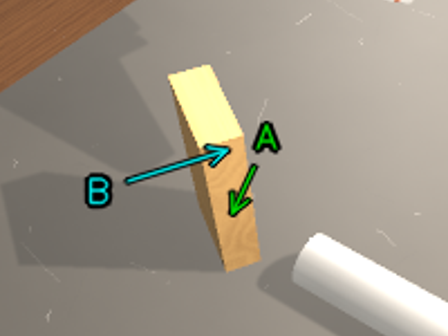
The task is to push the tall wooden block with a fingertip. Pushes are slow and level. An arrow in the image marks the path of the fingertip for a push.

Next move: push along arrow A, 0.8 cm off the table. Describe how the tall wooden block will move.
It slides, and turns counterclockwise by about 25° (seen from above).
